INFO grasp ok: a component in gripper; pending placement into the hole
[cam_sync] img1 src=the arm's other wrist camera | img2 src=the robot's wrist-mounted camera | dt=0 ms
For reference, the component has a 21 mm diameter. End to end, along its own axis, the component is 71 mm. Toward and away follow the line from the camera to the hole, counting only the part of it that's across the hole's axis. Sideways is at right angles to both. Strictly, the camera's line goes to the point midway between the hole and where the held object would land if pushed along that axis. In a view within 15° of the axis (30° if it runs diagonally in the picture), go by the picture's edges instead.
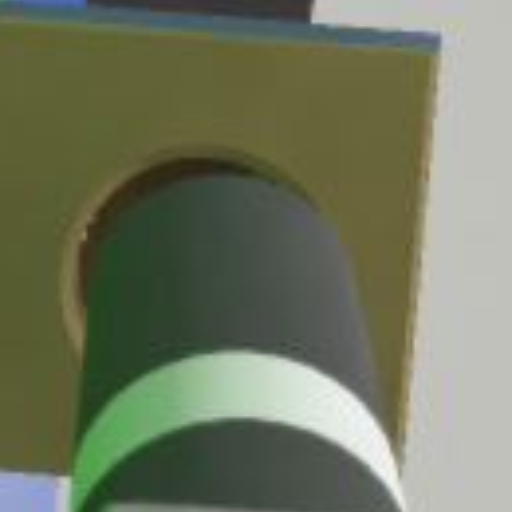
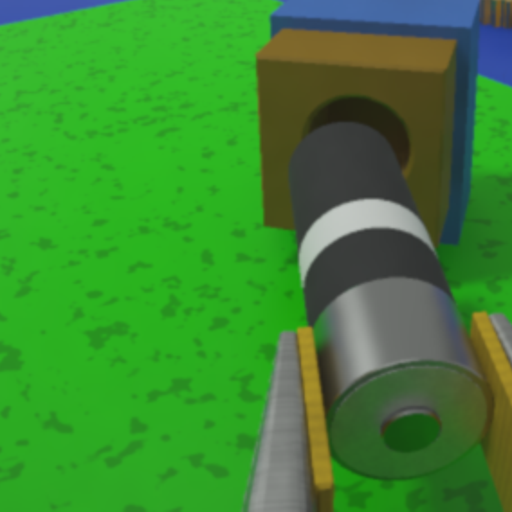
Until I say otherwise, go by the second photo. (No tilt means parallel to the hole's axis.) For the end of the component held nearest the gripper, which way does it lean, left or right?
right

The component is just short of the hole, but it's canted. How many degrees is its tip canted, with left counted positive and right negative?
+18°

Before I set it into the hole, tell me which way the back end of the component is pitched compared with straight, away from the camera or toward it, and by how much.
Toward the camera by 10°

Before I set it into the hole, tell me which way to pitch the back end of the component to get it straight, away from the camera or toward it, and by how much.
Away from the camera by 10°

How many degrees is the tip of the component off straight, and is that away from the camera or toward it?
10°, away from the camera

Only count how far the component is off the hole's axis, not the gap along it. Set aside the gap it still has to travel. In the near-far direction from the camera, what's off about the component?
It's too near the camera.

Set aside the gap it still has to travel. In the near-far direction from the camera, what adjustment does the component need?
Move it farther from the camera.
